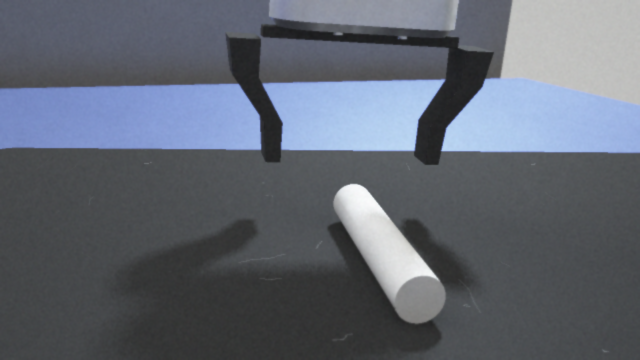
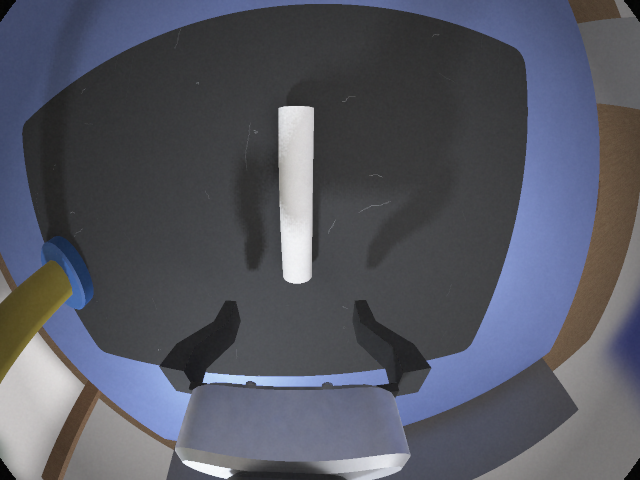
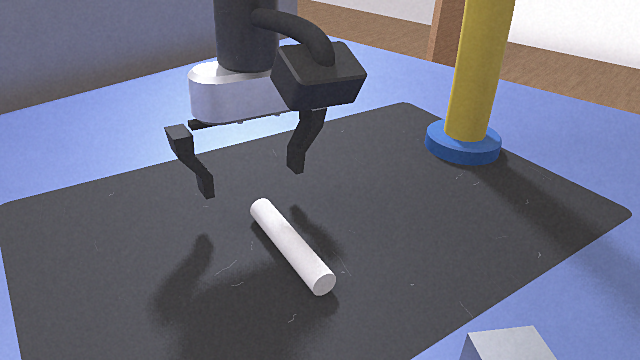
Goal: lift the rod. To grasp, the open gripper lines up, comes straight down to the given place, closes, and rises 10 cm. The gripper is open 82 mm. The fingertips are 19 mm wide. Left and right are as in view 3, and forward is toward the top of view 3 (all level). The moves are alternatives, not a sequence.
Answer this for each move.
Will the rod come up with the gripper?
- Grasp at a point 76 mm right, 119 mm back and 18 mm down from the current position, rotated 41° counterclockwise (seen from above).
No.
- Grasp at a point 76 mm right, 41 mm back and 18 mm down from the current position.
No.
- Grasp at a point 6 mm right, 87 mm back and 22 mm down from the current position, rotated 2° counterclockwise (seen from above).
No.
